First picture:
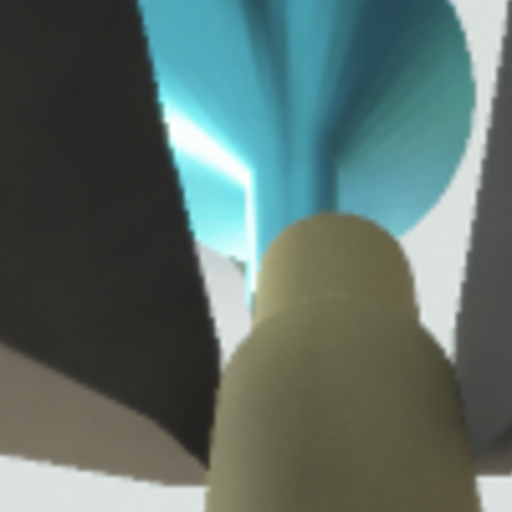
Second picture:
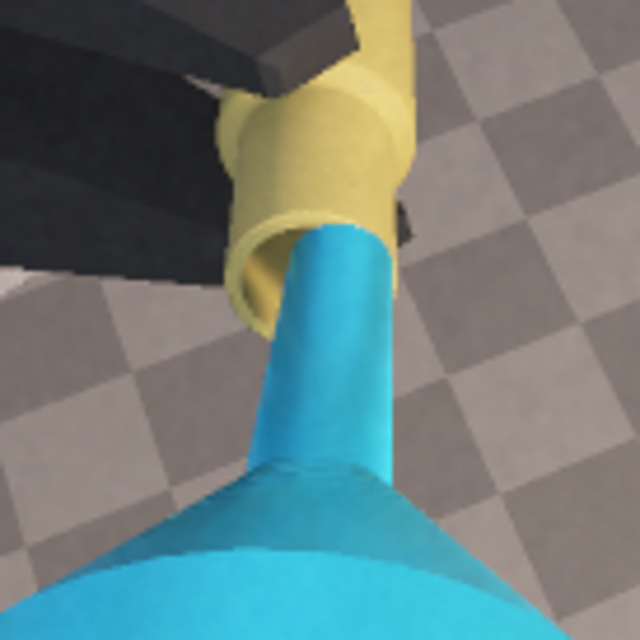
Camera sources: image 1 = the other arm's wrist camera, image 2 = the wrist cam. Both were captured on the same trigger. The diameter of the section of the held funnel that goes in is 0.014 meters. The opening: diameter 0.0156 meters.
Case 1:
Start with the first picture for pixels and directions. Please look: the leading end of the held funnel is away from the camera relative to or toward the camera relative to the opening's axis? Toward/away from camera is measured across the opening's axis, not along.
Away

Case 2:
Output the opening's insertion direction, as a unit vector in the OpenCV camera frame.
[0.01, 0.53, -0.84]

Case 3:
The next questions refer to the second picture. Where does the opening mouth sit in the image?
[311, 283]

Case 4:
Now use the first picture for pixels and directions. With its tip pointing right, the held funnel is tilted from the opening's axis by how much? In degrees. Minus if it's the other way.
0

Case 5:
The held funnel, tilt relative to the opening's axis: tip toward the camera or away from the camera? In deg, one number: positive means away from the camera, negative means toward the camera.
3

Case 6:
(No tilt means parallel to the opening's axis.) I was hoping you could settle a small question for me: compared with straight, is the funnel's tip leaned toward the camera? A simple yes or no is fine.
No

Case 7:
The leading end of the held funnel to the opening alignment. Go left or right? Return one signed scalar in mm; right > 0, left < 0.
5.0

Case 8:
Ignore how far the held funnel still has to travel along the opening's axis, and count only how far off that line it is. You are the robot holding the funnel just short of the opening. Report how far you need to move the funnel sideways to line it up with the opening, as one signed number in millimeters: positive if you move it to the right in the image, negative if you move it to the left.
+5.0 mm

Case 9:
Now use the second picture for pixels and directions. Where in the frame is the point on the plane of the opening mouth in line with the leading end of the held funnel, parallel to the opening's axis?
[341, 238]

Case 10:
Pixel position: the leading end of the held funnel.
[341, 265]

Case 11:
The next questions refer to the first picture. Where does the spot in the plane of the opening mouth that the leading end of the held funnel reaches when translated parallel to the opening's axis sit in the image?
[293, 324]

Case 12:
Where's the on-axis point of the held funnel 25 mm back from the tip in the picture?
[295, 225]

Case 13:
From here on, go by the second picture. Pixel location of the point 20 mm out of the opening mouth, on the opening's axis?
[306, 396]

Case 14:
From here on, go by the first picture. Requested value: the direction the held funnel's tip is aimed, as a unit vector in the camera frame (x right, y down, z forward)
[0.02, 0.58, -0.82]

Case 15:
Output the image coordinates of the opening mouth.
[334, 286]

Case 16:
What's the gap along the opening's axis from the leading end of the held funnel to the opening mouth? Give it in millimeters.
5.1 mm

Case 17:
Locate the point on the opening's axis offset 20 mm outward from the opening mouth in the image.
[332, 226]

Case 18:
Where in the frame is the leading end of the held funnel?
[294, 307]
